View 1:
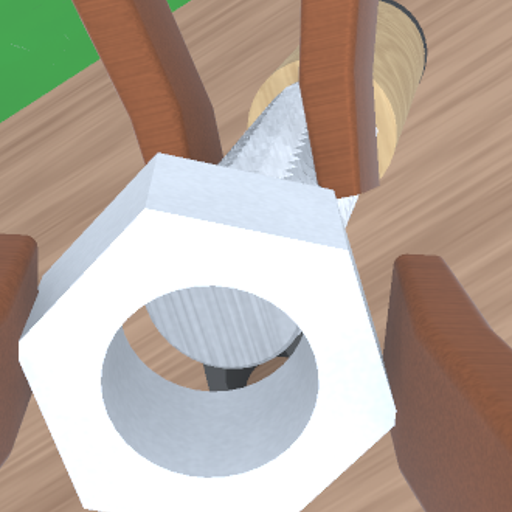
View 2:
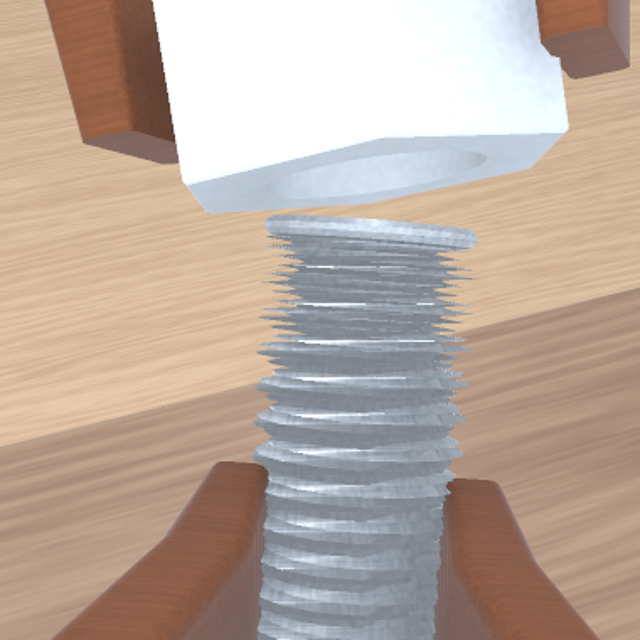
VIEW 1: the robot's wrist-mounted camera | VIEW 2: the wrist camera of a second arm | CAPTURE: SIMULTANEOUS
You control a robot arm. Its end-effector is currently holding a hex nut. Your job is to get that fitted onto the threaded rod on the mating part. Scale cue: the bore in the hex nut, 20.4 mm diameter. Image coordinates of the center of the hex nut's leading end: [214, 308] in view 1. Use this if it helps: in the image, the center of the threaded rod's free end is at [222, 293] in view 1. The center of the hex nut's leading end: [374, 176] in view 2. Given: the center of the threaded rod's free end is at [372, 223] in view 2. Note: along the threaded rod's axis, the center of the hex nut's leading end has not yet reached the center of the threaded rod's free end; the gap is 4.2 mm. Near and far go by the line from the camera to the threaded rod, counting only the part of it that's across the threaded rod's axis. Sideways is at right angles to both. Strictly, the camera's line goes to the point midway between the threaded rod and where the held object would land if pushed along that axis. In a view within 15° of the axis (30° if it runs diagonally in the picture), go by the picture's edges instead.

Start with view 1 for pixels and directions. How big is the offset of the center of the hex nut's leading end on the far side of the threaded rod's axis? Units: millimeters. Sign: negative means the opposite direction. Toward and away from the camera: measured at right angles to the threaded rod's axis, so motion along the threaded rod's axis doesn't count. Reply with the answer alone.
0
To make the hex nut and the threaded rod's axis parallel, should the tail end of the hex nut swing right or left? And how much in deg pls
left, 12 degrees
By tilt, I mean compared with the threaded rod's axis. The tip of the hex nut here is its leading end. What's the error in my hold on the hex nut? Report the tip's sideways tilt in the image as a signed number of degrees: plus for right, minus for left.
-12°
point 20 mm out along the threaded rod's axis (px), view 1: [172, 375]
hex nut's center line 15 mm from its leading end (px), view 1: [210, 374]
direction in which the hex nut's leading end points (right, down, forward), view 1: [-0.04, -0.37, 0.93]
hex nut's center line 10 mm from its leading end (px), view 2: [357, 62]
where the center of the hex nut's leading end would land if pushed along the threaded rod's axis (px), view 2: [371, 223]
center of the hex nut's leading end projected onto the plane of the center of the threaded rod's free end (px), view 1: [223, 293]
